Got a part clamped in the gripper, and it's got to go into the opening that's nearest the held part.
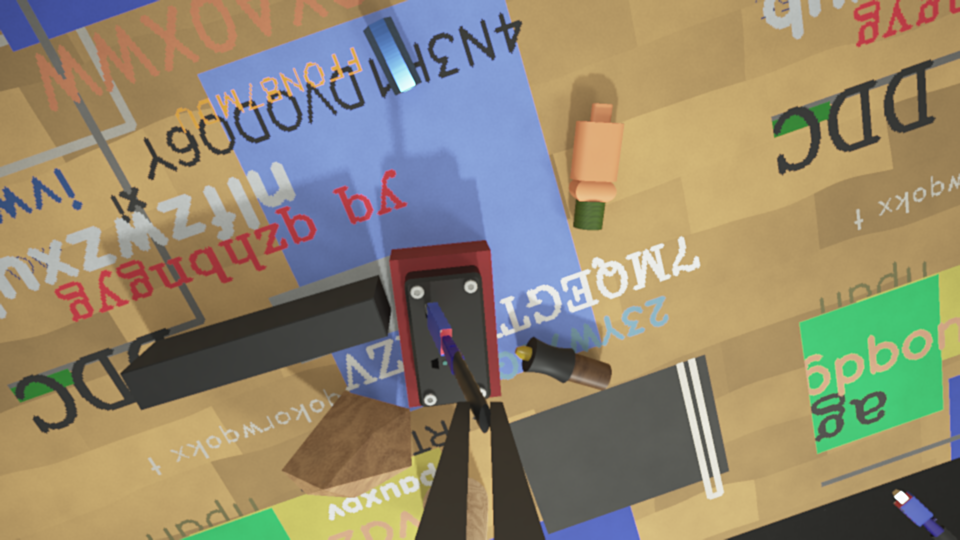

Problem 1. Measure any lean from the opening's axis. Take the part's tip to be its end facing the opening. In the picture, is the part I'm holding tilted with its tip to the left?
Yes
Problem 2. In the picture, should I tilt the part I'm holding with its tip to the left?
No
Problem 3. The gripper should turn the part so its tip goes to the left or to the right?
So the tip goes to the right.
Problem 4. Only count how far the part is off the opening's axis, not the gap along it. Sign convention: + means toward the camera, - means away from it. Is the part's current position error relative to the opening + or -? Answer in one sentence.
The error is +.
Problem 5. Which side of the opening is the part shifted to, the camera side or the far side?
The camera side, 3.3 mm.
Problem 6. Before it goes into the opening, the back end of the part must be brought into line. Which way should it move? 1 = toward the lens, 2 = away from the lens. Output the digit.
1
